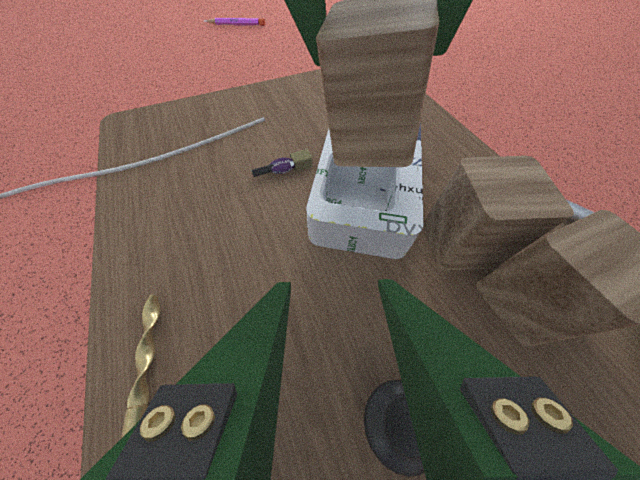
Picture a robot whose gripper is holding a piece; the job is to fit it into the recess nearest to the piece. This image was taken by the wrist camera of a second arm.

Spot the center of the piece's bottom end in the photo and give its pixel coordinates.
(374, 142)
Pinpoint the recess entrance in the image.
(361, 178)
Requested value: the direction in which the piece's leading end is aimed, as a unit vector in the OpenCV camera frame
[0.16, 0.54, 0.83]
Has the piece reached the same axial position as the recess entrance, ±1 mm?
No
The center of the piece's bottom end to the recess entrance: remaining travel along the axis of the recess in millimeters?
28 mm
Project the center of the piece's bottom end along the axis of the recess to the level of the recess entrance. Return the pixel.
(367, 176)
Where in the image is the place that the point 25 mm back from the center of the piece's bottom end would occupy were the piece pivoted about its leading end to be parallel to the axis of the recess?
(383, 100)
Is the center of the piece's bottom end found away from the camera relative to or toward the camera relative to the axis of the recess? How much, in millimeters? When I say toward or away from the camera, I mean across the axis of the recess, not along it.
Away, 3 mm
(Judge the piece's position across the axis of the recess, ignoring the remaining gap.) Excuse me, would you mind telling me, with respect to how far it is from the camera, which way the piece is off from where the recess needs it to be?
Too far from the camera
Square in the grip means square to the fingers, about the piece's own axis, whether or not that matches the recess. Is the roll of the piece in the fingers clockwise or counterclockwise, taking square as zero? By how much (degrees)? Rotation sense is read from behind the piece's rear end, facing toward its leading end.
0 deg
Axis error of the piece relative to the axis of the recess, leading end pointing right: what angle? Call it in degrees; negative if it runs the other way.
10
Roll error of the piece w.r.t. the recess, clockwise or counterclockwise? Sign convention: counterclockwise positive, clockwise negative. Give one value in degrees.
-1
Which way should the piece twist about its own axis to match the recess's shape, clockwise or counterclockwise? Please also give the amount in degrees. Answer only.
Counterclockwise, 1 deg
